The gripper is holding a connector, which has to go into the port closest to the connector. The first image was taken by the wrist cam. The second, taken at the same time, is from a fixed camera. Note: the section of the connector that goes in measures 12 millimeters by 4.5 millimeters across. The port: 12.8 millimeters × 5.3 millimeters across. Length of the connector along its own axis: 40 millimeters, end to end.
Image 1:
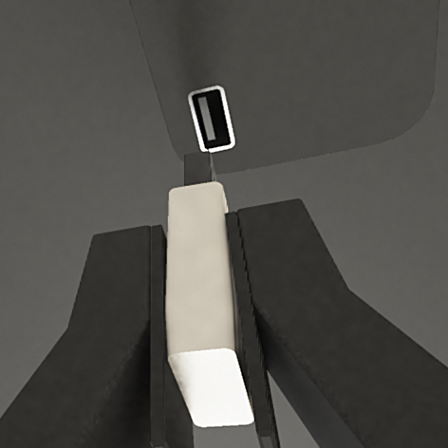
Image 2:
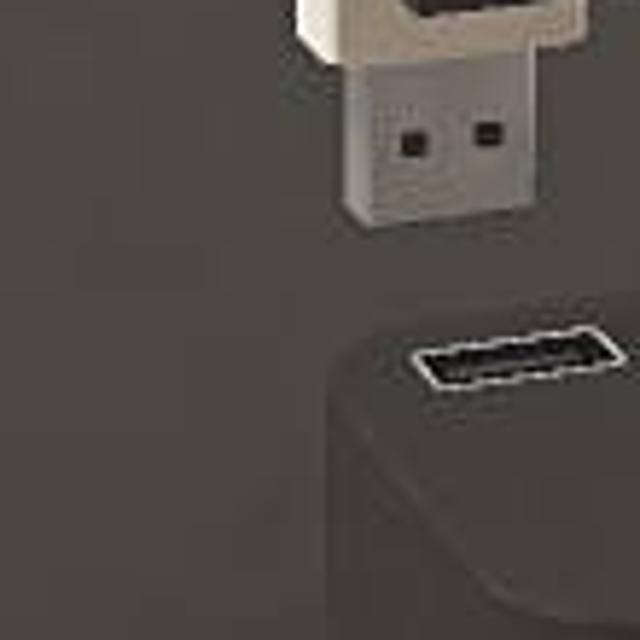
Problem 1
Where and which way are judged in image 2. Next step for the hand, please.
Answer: Tilt the connector's tail end 2° closer to the camera, pivoting on its tip. Shift the connector 5.5 mm right and 1.5 mm closer to the camera. Then slide it straight in.
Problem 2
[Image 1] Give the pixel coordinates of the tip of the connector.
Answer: (203, 177)
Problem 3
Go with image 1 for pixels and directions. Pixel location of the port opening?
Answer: (212, 120)
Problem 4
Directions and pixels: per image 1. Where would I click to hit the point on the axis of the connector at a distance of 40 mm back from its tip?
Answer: (212, 389)
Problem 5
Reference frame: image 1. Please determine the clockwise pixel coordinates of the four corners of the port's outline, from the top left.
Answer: (190, 94), (219, 87), (232, 144), (204, 150)
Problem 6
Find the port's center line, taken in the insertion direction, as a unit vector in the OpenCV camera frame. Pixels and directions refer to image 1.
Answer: [0.04, -0.63, 0.78]
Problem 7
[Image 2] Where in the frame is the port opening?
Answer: (518, 359)
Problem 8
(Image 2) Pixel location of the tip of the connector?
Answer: (440, 208)
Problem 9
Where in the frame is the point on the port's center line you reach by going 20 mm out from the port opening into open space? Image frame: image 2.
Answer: (524, 83)
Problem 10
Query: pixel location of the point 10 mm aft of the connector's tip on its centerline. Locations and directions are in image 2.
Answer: (440, 68)
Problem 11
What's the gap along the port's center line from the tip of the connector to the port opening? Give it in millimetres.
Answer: 10.3 mm
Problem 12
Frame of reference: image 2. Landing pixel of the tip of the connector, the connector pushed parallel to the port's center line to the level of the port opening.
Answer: (438, 349)
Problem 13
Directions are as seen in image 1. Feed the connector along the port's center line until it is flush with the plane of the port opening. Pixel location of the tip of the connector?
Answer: (199, 143)
